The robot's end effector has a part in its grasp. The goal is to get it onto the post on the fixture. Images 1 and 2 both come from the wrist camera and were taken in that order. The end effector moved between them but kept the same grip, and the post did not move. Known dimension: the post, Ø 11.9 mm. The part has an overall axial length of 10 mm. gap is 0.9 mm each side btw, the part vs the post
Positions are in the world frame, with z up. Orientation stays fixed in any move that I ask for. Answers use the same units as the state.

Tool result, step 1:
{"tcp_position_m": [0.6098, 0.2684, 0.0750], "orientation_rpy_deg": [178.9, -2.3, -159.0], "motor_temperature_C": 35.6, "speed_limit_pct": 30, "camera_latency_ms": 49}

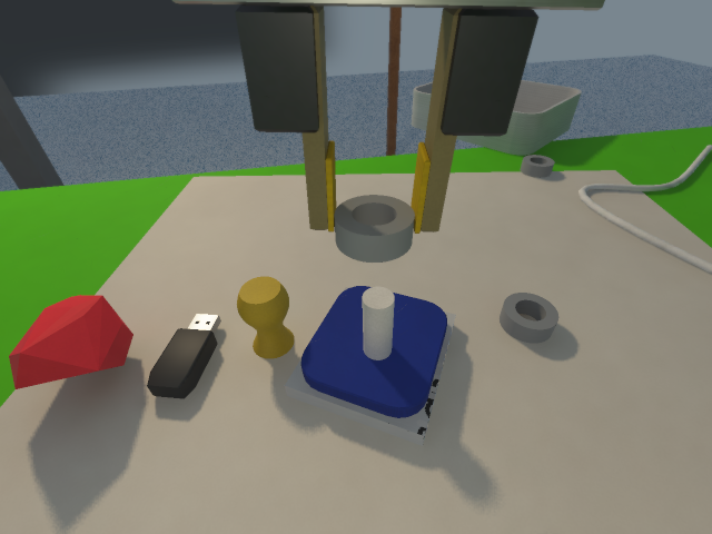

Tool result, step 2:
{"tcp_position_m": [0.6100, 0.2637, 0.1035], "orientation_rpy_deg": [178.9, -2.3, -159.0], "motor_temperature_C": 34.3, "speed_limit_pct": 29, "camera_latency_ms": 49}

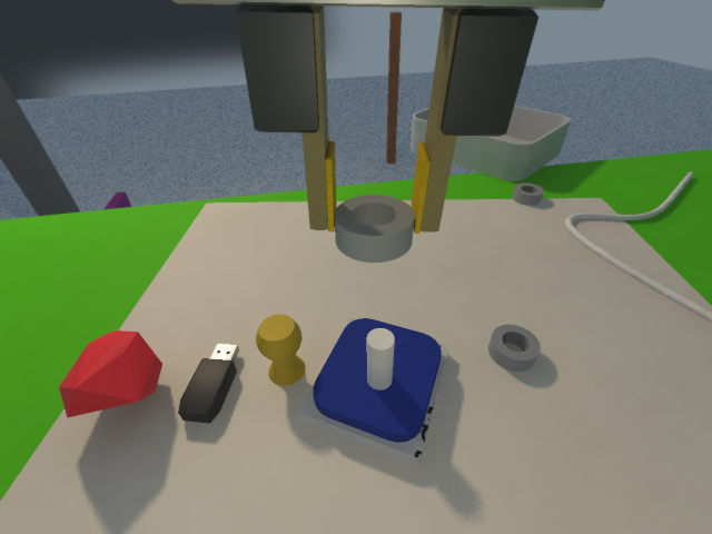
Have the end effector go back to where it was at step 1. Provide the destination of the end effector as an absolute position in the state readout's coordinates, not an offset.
[0.6098, 0.2684, 0.0750]

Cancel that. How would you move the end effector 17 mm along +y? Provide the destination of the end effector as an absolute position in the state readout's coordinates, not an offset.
[0.6100, 0.2807, 0.1035]

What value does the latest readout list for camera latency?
49 ms
